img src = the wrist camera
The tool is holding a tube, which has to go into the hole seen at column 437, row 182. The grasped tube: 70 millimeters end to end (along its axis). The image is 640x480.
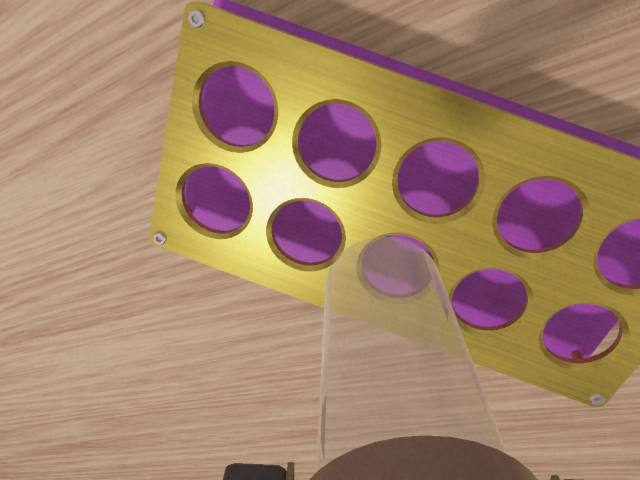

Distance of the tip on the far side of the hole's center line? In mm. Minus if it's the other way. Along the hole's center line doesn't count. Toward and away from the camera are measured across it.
-1.9

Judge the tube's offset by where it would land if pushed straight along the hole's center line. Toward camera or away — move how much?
1.9 mm away from the camera.

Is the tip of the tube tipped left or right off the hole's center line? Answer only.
left

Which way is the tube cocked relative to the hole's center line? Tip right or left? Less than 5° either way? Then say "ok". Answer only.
left

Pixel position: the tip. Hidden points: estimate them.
(382,286)

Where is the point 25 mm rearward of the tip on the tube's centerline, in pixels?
(392,351)

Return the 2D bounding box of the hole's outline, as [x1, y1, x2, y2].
[397, 142, 479, 219]

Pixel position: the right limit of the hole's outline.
(479,180)

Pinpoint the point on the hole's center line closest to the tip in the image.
(453,293)

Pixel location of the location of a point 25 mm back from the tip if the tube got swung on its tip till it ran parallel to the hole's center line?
(375,350)

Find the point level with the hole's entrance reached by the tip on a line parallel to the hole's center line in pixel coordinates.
(393,179)
